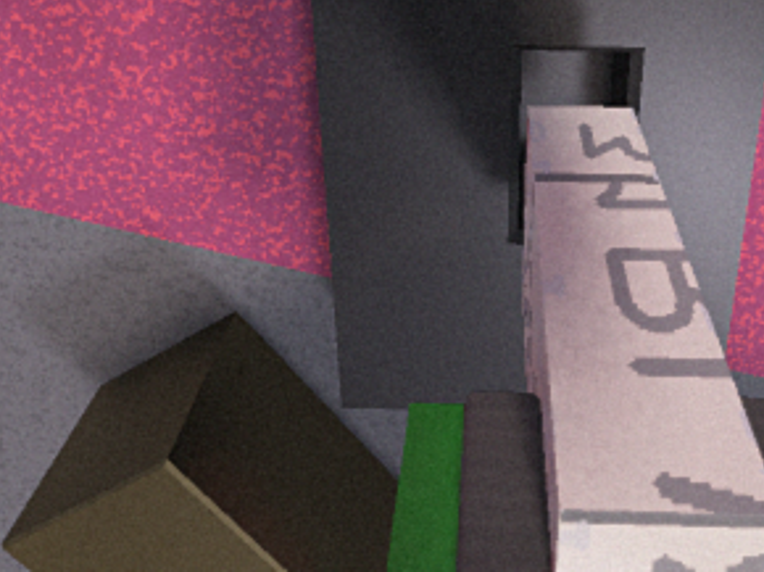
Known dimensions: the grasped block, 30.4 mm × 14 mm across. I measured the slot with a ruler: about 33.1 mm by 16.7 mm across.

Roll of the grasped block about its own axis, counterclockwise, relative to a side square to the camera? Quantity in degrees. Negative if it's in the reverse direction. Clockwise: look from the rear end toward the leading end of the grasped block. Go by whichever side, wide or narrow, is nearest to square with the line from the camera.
-11
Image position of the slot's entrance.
[572, 150]
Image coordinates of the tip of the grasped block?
[574, 201]
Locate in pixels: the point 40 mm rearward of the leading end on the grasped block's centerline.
[630, 540]
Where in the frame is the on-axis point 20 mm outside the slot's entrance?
[590, 244]
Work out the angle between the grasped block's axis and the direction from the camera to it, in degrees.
39°
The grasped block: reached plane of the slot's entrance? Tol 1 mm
No
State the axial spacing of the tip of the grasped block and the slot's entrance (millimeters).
11.8 mm
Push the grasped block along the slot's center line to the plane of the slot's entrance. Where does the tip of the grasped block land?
[566, 151]
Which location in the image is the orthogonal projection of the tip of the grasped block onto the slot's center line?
[582, 201]
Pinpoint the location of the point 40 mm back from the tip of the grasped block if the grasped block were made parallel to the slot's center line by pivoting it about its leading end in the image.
[631, 539]
